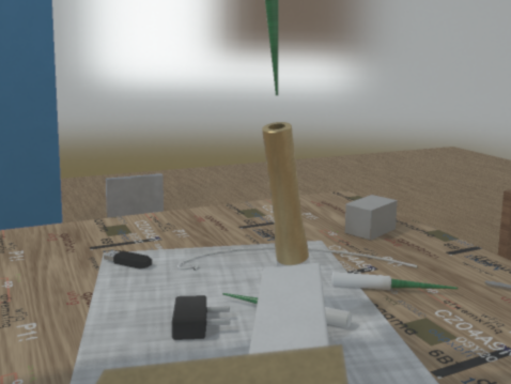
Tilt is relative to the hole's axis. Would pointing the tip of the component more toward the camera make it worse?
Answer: Yes
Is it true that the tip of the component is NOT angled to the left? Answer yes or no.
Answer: no
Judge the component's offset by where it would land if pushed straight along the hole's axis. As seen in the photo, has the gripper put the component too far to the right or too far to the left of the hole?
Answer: It has put it too far to the right.
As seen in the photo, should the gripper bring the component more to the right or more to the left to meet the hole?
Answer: It should bring it more to the left.
